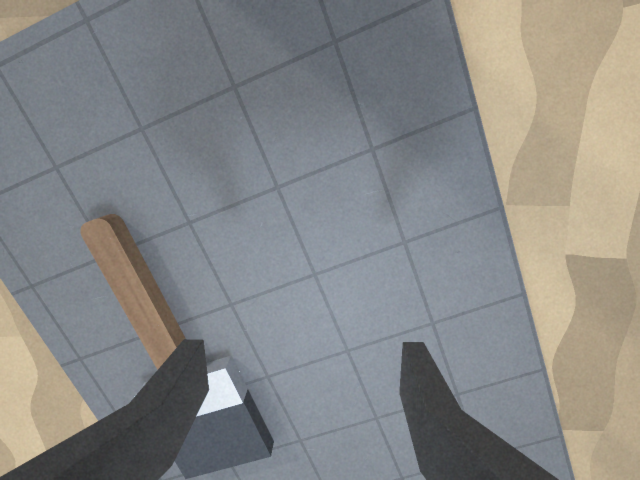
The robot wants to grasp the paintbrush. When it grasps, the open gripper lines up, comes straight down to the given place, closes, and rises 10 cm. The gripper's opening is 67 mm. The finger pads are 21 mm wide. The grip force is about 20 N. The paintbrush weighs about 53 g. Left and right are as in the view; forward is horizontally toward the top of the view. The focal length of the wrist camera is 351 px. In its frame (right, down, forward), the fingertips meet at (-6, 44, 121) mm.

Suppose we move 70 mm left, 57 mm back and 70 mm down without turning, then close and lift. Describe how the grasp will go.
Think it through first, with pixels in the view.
Open fingertips: (138, 372) and (250, 374)
Their height above the table: 16 mm
Way in: clear.
Between the pads: nothing. They close 3 mm short of it.
Answer: The fingers miss it, and close on air.
